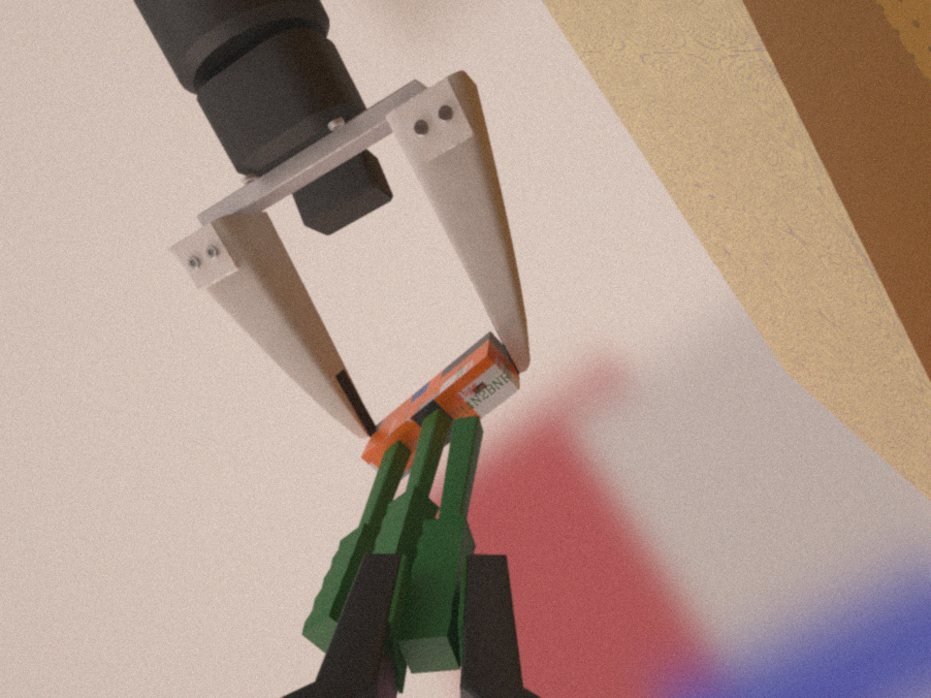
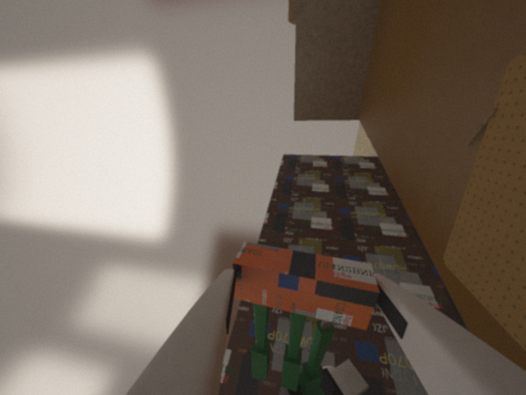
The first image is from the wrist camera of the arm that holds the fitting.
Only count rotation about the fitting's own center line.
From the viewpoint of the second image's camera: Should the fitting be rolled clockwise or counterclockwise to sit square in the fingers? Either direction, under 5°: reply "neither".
Counterclockwise
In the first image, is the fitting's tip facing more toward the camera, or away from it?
Away
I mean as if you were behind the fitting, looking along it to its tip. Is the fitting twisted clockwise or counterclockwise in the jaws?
Counterclockwise
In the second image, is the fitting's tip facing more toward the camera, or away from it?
Toward
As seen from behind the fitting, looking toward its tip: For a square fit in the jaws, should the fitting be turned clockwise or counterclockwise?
Clockwise
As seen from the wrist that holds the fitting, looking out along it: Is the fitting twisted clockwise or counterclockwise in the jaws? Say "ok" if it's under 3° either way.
Counterclockwise
